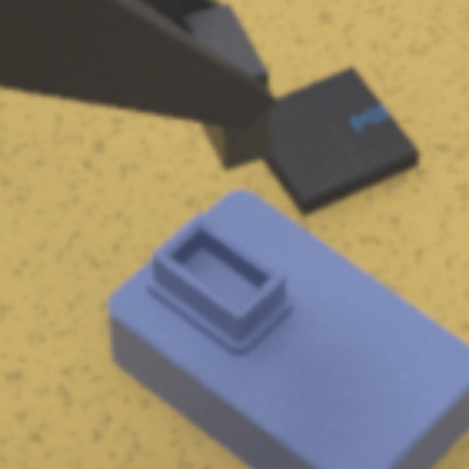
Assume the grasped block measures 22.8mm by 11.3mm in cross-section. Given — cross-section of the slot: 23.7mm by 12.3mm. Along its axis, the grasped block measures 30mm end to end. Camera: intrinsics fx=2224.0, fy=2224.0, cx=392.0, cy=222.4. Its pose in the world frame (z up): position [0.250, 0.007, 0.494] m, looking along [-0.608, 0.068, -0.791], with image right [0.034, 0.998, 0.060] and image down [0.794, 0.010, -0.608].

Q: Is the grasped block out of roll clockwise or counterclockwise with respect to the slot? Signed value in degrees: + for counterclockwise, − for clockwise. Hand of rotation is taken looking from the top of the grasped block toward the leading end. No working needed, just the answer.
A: -26
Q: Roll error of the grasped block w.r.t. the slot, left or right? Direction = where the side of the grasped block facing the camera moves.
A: left
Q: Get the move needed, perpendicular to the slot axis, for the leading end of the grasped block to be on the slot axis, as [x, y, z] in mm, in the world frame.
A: [-2.9, -2.3, 0.0]
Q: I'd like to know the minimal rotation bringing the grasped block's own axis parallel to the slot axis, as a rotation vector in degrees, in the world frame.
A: [-2, 0, 0]
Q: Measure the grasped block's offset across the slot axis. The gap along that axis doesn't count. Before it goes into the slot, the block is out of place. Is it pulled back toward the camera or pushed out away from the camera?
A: Pulled back
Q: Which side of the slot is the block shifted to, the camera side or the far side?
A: The camera side, 3.0 mm.
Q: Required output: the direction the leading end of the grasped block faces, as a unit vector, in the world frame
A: [0.00, 0.03, -1.00]
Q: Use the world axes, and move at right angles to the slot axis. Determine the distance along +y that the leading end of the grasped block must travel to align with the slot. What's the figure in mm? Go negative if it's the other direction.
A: -2.3
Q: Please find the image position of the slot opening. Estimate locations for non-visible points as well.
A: [219, 263]
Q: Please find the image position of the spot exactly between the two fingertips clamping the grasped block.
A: [238, 68]
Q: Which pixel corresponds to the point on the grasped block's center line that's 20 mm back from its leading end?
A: [226, 73]
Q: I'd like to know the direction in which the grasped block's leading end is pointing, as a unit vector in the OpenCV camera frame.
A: [-0.03, 0.61, 0.79]
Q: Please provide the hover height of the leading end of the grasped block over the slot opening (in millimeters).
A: 56.1 mm
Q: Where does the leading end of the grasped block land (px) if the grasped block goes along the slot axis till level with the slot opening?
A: [228, 273]
